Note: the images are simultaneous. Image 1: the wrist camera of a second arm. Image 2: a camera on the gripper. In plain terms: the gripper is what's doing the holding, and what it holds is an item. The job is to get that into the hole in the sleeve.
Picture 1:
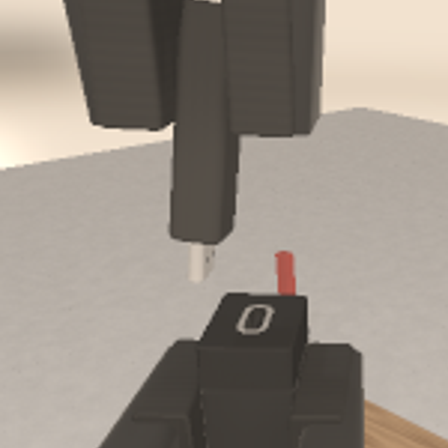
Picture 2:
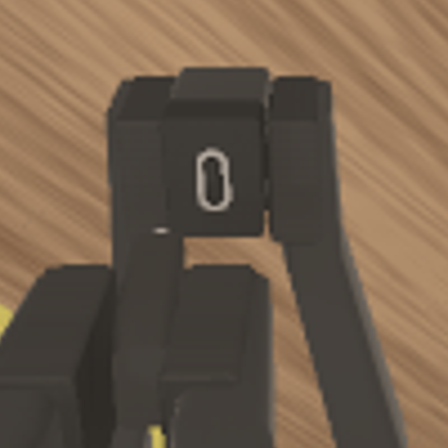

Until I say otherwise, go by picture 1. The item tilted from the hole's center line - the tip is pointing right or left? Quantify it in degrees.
8° left
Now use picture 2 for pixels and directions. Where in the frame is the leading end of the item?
(162, 252)
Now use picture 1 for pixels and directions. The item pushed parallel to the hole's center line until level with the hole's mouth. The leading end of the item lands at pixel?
(206, 336)
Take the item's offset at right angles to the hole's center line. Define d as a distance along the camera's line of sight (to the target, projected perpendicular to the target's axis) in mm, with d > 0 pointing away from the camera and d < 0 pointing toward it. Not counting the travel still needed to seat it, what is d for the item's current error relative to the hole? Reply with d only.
-4.8
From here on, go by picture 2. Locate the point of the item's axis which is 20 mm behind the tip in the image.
(154, 309)
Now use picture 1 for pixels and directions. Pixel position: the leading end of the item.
(200, 275)
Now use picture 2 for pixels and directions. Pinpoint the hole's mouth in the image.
(213, 180)
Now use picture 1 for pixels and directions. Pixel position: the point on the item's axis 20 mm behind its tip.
(207, 152)
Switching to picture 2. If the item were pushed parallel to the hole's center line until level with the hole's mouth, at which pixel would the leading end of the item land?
(173, 217)
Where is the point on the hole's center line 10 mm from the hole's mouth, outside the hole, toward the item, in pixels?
(205, 210)
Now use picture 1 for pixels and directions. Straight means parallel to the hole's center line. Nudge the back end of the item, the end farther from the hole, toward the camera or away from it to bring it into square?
Toward the camera
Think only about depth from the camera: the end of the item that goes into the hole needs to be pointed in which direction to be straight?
Away from the camera
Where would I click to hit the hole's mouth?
(255, 318)
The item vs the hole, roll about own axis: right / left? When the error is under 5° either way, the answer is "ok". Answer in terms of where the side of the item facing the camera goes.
ok
